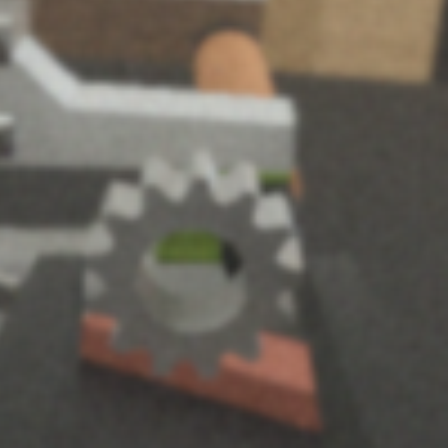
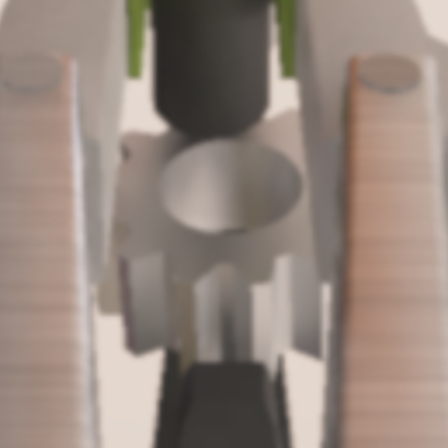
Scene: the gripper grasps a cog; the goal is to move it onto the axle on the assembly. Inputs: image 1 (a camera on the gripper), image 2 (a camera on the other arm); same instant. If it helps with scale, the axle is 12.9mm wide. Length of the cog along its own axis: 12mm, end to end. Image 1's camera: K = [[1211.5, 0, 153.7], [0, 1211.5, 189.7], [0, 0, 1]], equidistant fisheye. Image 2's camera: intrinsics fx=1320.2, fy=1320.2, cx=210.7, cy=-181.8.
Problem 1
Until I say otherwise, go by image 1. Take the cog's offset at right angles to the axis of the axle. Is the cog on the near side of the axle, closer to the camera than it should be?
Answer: Yes
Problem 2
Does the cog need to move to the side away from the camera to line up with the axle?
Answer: Yes
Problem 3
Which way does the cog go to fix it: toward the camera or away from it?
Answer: Away from the camera, 3 mm.
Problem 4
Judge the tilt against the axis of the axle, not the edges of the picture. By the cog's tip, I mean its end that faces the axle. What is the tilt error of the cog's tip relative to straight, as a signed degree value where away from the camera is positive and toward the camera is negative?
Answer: +2.0°
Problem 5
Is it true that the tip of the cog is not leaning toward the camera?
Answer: Yes
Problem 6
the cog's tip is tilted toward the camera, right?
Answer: no
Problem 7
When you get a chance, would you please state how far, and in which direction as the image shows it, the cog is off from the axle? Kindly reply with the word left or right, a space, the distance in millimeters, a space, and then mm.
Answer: left 10 mm
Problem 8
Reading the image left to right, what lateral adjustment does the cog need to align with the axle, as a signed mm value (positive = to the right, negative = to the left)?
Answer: +10 mm
